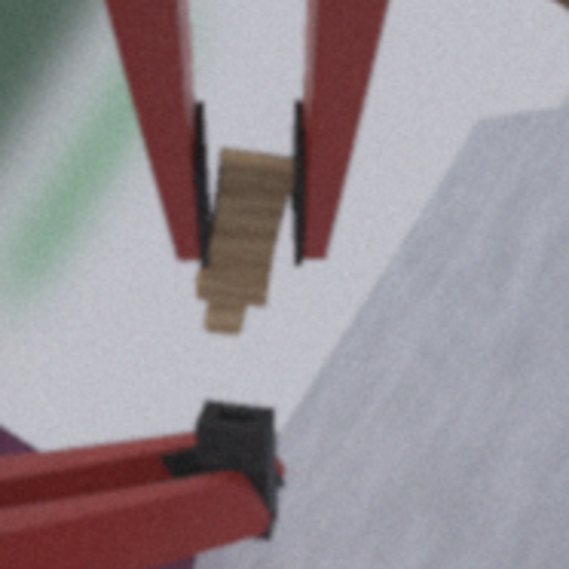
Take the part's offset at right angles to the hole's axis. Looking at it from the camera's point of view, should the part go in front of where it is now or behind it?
behind
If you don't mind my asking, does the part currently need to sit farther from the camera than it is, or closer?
farther
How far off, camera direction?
3.0 mm too close to the camera.
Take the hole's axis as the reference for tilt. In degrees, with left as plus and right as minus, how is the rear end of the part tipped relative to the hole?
-13°
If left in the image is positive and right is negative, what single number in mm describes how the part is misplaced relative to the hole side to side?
+1.0 mm
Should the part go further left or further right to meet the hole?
right
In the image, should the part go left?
No
